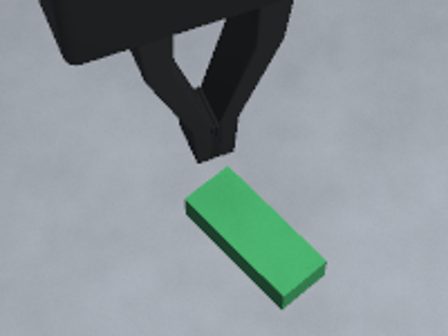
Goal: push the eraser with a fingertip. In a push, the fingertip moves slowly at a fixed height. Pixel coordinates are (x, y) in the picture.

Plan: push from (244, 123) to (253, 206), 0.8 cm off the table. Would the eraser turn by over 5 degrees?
Yes.
